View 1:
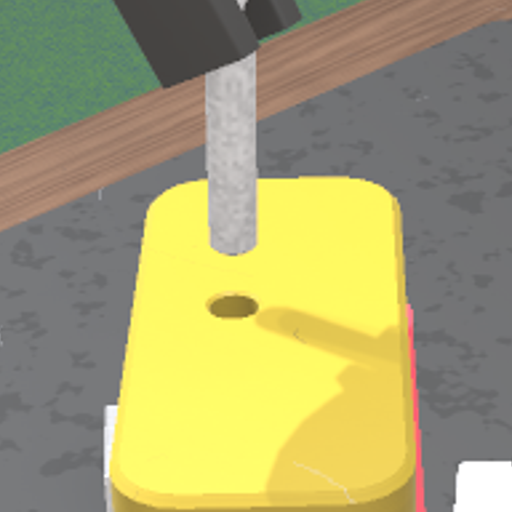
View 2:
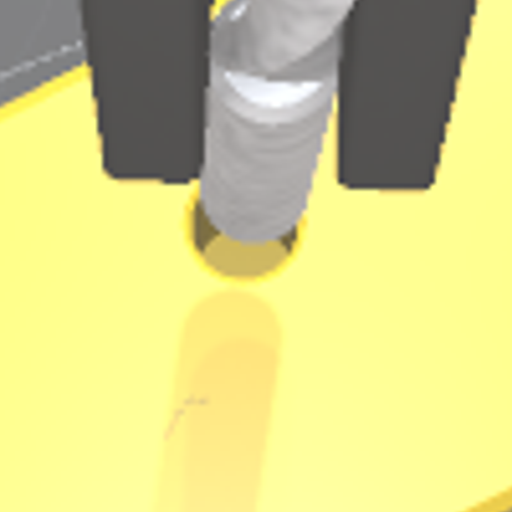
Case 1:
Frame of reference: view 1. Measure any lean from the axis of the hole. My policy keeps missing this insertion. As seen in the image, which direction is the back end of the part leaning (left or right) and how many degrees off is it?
Right, 2 degrees
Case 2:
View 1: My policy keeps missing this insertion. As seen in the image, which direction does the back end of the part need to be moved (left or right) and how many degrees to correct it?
Left, 2 degrees
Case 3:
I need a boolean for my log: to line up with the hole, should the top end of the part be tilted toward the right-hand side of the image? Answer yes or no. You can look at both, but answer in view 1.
no
